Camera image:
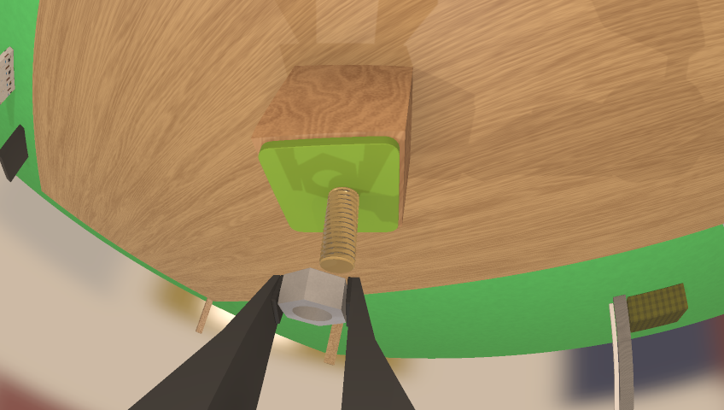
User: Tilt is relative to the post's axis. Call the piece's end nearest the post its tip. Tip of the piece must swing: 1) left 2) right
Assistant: 1
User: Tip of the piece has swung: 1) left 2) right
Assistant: 2
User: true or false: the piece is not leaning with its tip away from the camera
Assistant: false
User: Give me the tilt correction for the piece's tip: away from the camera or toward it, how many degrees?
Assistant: Toward the camera, 3.7°
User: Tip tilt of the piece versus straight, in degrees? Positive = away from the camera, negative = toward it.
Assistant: +3.7°
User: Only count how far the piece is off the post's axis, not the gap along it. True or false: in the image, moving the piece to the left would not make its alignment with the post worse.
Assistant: False
